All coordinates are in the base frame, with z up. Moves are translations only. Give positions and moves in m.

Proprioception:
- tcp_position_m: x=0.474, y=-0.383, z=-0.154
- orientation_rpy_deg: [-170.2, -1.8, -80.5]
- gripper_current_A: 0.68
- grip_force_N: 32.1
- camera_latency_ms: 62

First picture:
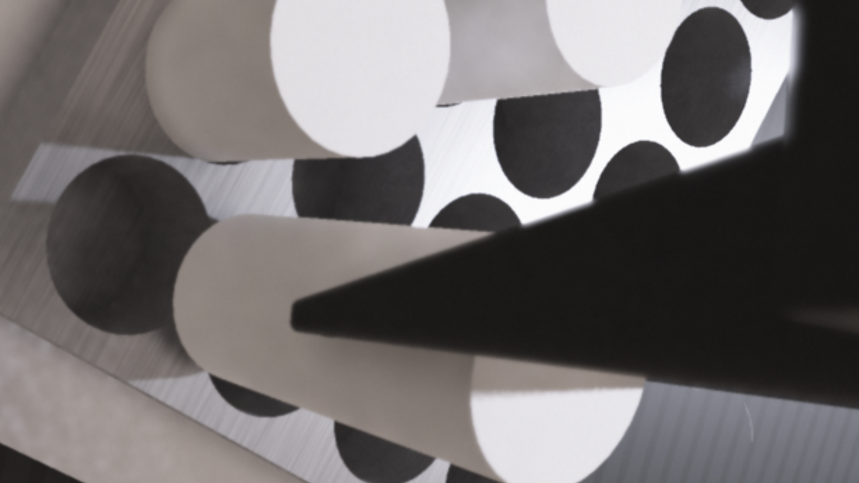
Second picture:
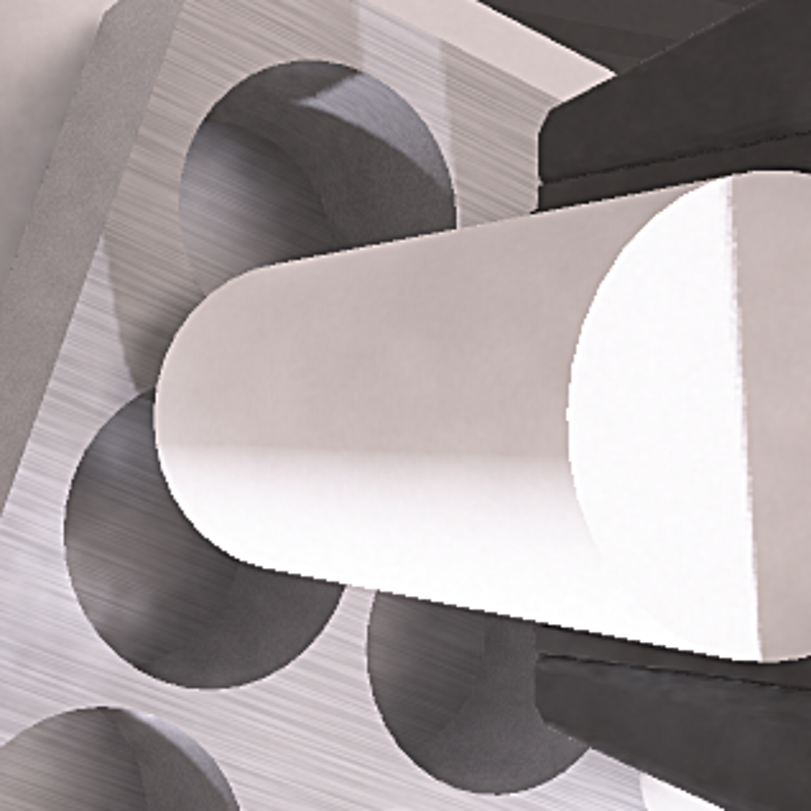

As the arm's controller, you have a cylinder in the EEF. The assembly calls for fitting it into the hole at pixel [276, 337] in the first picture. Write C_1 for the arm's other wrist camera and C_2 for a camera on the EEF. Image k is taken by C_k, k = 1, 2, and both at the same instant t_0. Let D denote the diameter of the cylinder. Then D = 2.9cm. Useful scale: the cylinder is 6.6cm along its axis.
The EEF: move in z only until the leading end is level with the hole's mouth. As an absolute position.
x=0.474, y=-0.383, z=-0.160

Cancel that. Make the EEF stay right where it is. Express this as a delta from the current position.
x=0.000, y=0.000, z=0.000
